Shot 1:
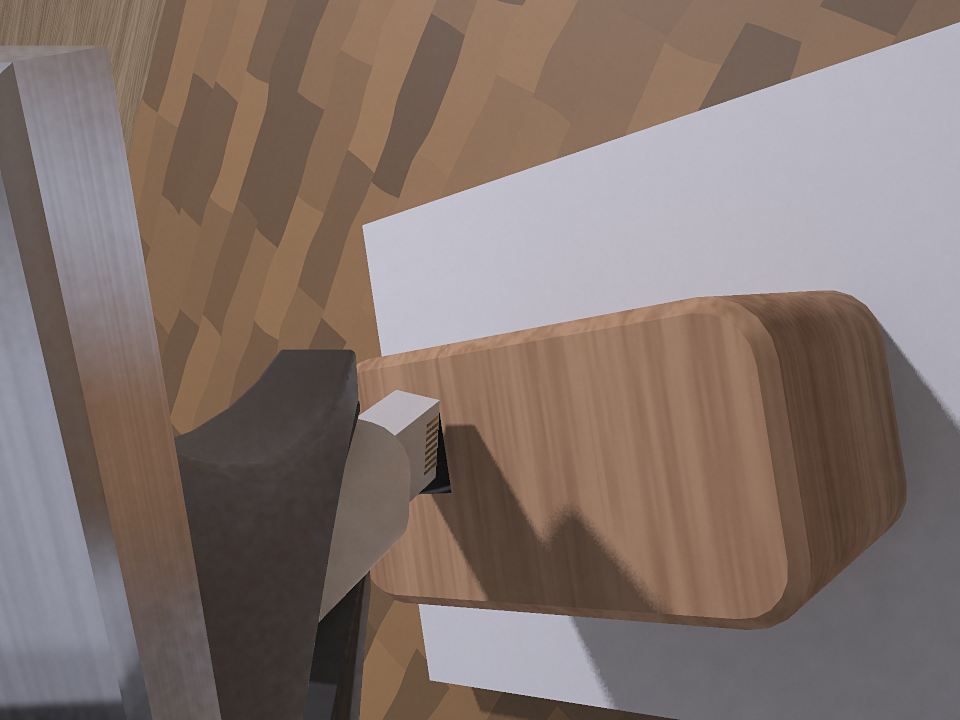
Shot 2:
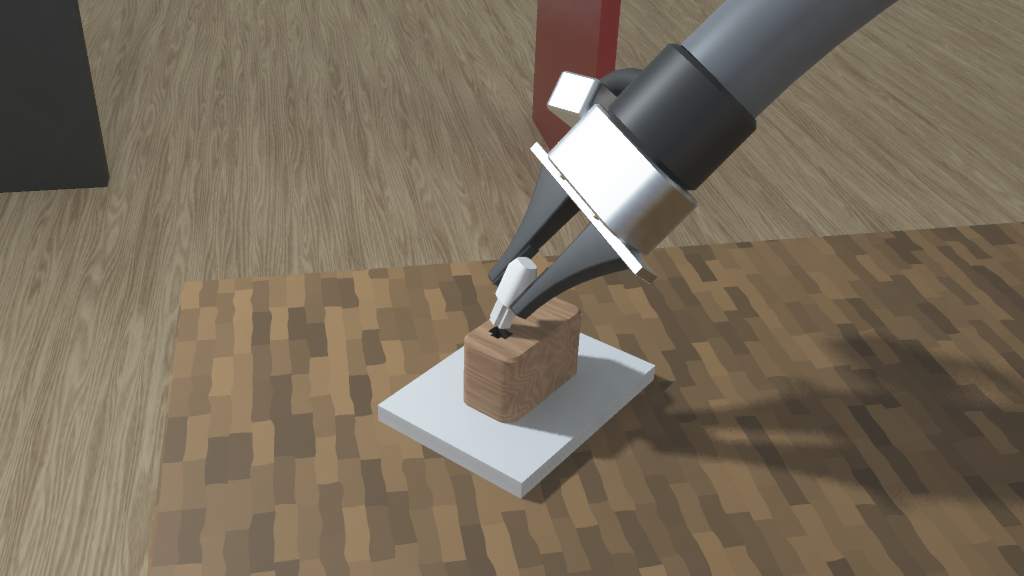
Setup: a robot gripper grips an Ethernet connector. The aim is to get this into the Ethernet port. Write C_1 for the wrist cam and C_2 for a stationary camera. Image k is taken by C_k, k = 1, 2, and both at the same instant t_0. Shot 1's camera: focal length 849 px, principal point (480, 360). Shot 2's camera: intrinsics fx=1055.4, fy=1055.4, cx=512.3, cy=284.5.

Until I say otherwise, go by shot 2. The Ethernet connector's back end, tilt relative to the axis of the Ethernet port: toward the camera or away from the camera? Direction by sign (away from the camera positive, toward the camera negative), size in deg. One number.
+1.4
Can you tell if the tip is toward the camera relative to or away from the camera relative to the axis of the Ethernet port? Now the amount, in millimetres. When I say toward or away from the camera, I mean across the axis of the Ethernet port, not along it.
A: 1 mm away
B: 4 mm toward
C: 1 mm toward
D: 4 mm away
D
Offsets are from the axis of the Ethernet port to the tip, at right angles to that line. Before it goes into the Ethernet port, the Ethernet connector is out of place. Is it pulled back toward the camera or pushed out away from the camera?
Pushed out
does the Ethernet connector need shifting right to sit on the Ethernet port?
yes
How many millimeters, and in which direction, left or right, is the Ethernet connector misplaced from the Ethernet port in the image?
1 mm, left
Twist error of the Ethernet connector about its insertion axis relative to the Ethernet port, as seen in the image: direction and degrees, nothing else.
clockwise 22.2°
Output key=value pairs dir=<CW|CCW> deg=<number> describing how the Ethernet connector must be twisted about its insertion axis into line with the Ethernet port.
dir=CCW deg=22.2
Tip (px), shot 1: (416, 433)
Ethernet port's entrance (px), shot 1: (426, 451)
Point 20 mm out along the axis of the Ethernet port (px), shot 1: (316, 477)
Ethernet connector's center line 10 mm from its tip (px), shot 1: (380, 462)
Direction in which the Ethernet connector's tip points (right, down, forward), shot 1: [0.39, -0.30, 0.87]
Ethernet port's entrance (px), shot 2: (500, 332)
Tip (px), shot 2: (499, 322)
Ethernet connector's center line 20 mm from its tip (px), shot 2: (512, 293)
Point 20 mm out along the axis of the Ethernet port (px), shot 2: (501, 301)
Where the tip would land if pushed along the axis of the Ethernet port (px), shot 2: (499, 328)
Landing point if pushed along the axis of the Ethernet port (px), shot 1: (436, 429)
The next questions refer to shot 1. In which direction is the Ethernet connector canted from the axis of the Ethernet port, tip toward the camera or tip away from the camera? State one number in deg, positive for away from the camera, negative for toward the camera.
+11.7
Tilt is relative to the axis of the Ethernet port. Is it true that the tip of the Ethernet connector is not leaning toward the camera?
Yes
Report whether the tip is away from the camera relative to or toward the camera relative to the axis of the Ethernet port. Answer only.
Toward
